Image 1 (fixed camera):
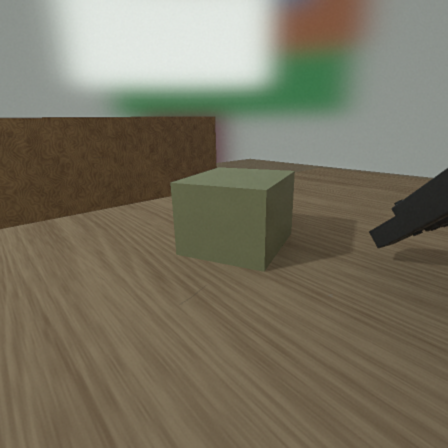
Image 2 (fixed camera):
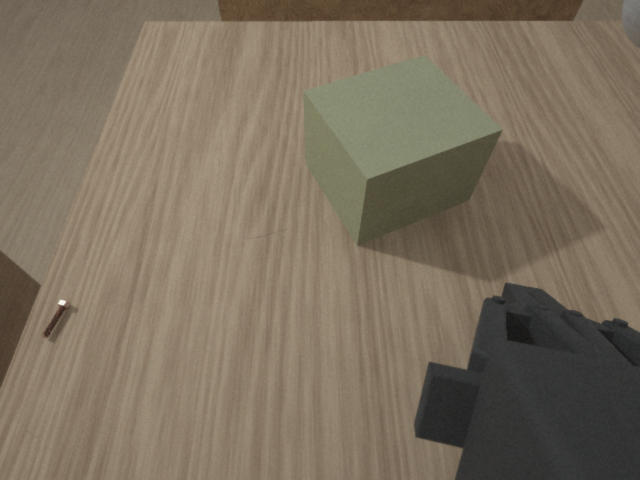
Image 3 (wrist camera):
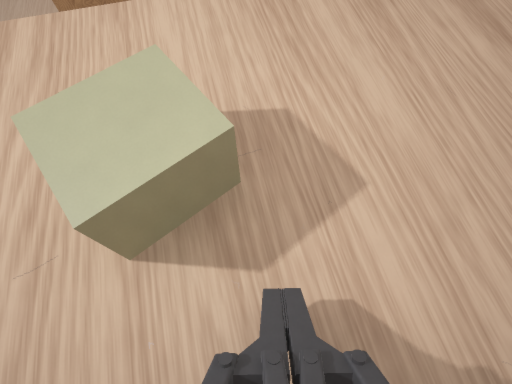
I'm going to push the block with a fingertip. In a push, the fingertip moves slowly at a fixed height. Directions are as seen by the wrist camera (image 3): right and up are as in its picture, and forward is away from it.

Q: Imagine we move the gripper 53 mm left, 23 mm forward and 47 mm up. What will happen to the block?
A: It slides along with almost no turn.

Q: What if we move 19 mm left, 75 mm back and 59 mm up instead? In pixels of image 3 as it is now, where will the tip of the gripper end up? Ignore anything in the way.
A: [213, 125]

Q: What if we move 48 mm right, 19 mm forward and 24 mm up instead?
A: [374, 236]
